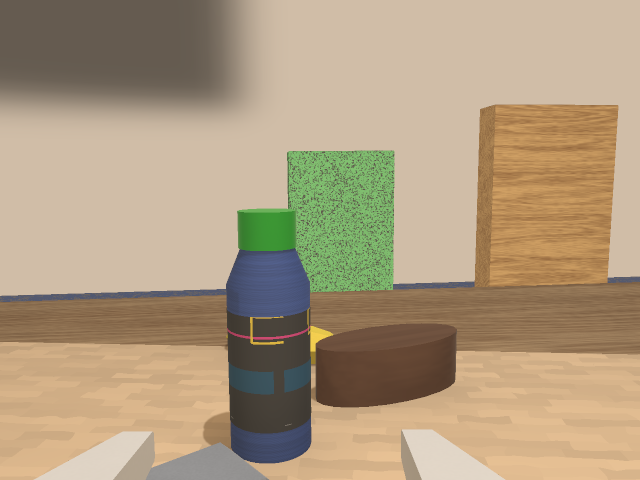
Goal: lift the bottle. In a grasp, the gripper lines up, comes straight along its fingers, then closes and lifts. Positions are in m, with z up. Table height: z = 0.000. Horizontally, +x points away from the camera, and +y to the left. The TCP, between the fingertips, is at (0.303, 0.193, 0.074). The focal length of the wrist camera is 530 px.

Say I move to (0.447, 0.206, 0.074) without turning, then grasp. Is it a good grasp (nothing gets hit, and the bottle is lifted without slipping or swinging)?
Yes.
